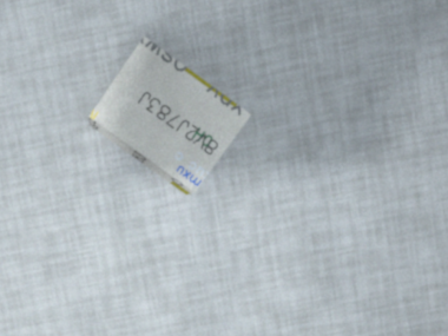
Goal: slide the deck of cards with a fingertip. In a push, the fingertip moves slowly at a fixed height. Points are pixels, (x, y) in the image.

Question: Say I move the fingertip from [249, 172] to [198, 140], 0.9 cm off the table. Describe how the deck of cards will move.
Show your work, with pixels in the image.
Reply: In the image, it goes mostly left.
The center of mass is at [166, 119].
The push's line passes through the center of mass.
Pushing left, through the center of mass, slides it with almost no turn.
Answer: It slides along with almost no turn.
